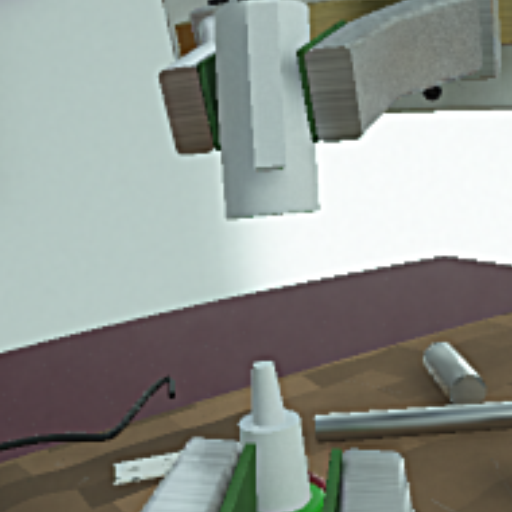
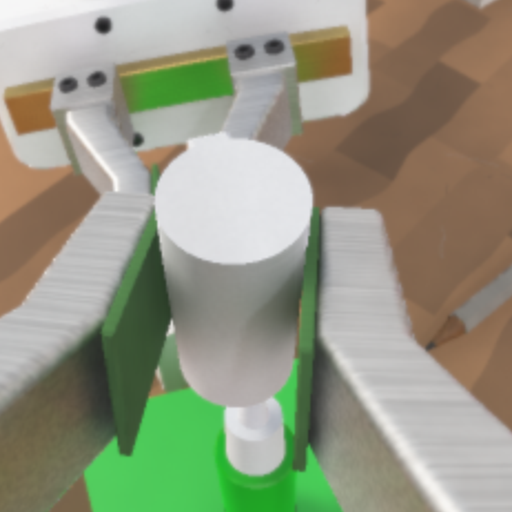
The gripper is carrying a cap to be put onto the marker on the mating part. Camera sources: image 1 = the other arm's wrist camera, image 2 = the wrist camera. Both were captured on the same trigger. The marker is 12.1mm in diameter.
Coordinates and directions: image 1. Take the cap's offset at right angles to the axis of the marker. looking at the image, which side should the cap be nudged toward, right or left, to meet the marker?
left

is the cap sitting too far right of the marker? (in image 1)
yes

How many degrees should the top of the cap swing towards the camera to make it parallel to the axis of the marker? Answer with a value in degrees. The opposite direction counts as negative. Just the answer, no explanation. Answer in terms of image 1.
5.4

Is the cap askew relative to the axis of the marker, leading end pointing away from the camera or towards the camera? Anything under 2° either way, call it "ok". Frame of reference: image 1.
Towards

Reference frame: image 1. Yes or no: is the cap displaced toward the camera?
No
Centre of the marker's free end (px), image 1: (263, 364)
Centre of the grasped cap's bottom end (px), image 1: (273, 215)
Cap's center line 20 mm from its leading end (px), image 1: (265, 103)
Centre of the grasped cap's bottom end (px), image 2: (236, 355)
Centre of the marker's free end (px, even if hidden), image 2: (251, 388)
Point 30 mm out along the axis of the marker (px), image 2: (246, 288)
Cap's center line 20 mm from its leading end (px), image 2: (234, 283)
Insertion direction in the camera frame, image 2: [-0.08, 0.72, 0.68]
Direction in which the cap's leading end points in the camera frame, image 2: [-0.12, 0.66, 0.74]
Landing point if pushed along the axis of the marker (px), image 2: (243, 429)
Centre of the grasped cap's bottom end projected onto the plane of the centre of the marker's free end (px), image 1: (284, 350)
